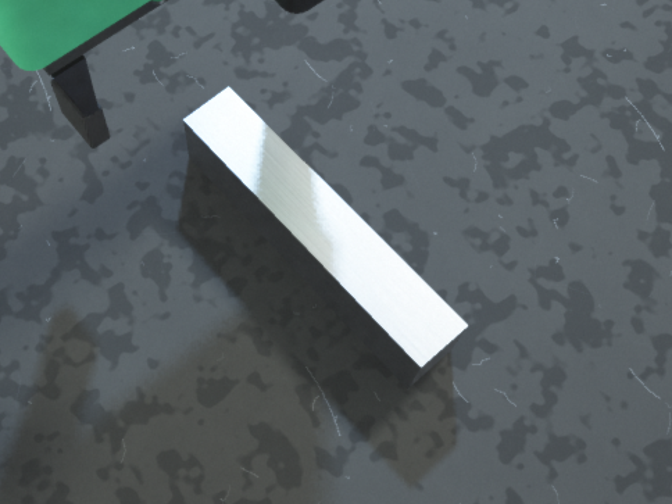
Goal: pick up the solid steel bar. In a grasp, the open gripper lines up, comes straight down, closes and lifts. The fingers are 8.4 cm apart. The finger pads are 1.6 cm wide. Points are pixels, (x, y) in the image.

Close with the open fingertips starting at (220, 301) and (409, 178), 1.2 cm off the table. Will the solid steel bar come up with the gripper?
Yes
